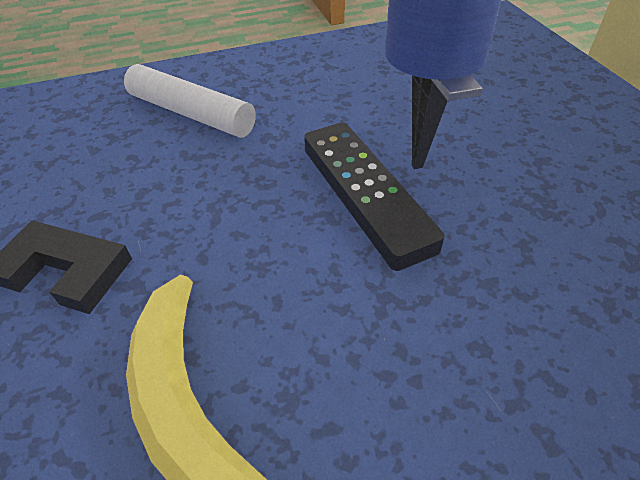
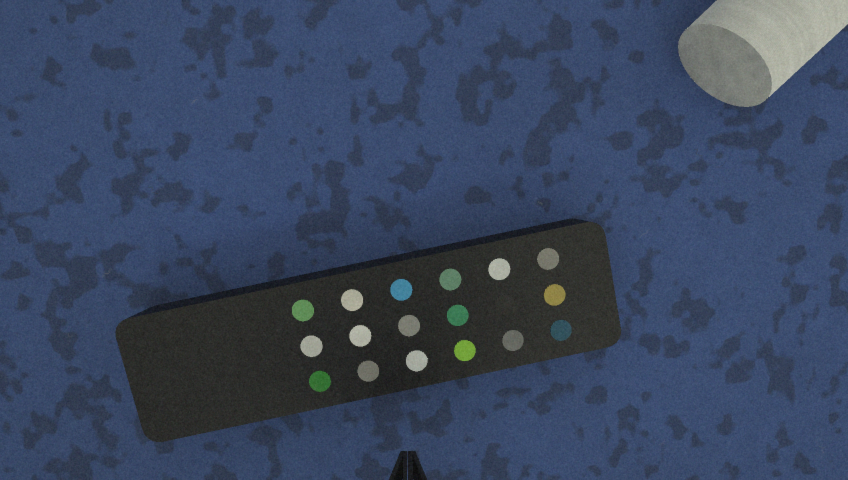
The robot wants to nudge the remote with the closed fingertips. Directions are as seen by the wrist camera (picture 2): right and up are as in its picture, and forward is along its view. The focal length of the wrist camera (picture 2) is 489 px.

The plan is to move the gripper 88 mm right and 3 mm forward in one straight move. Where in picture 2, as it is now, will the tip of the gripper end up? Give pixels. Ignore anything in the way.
[657, 458]

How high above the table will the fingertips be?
10 mm

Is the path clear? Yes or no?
Yes
